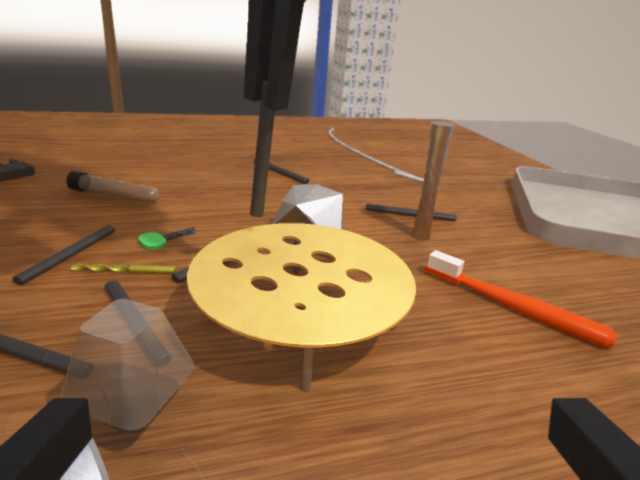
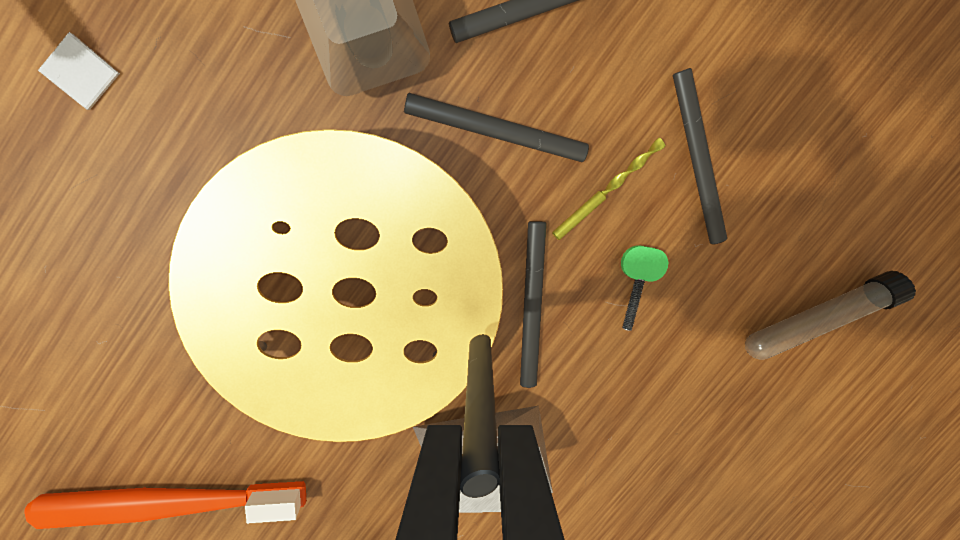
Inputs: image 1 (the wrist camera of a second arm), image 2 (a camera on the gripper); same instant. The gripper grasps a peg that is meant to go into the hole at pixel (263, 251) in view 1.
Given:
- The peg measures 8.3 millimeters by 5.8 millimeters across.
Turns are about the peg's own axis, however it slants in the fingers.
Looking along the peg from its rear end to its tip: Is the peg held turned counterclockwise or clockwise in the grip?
Counterclockwise

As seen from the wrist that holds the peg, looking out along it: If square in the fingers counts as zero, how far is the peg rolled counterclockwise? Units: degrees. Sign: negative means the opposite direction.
25

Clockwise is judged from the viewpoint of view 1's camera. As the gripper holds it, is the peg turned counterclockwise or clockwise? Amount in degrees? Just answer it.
Counterclockwise, 25 degrees

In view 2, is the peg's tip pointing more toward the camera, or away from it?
Away

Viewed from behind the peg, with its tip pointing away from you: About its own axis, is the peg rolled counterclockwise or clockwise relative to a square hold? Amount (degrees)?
Counterclockwise, 25 degrees
